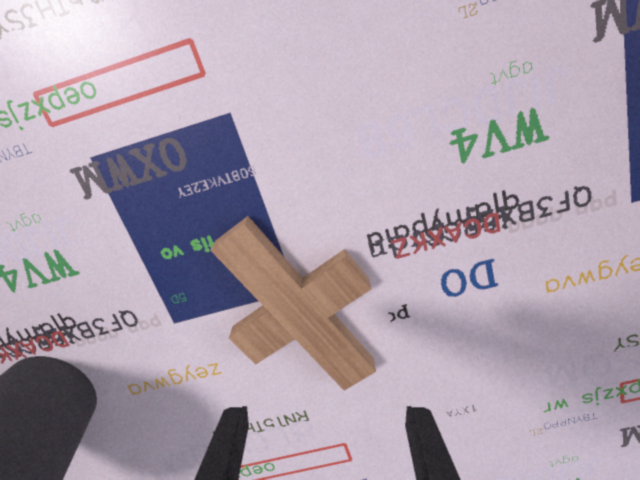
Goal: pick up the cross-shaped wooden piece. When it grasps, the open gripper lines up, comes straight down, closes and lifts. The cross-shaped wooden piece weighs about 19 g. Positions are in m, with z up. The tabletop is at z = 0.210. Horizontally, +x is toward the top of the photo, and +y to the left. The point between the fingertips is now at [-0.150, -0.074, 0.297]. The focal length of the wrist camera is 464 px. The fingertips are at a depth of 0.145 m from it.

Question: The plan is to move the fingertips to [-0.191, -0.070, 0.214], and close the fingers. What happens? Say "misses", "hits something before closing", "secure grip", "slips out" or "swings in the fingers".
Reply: hits something before closing
